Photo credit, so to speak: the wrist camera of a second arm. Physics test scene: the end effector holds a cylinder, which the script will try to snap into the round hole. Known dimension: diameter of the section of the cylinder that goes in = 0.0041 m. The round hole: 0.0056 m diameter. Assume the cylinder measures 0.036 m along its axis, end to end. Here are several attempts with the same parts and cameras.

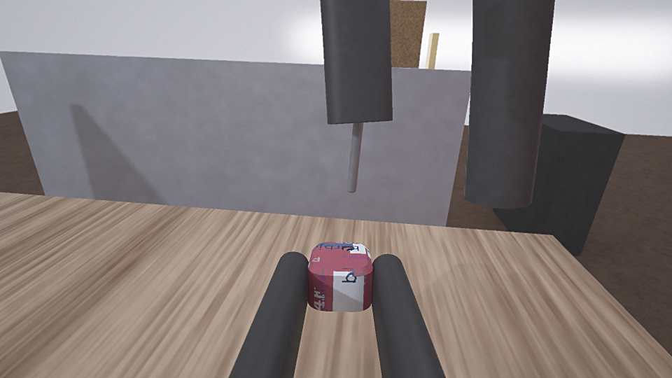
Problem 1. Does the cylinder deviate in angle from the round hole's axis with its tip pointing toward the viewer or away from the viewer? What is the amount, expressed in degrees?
4.9 degrees away
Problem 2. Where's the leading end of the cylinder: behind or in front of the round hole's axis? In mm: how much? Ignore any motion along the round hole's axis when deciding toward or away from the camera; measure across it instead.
4.7 mm behind
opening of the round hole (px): [348, 248]

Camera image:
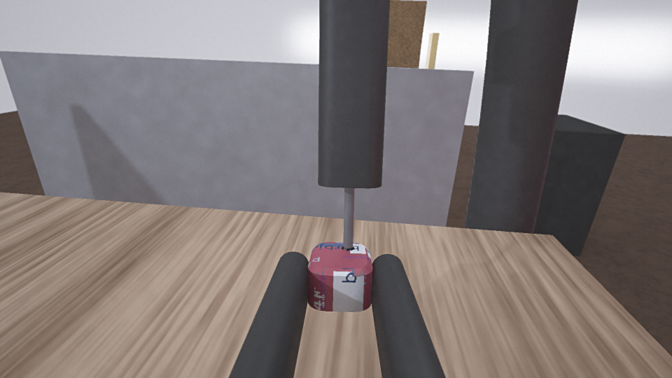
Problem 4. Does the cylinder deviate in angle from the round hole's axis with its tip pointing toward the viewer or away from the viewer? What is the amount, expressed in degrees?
0.0 degrees
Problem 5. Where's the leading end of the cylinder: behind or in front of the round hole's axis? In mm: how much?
0.0 mm
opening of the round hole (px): [348, 248]
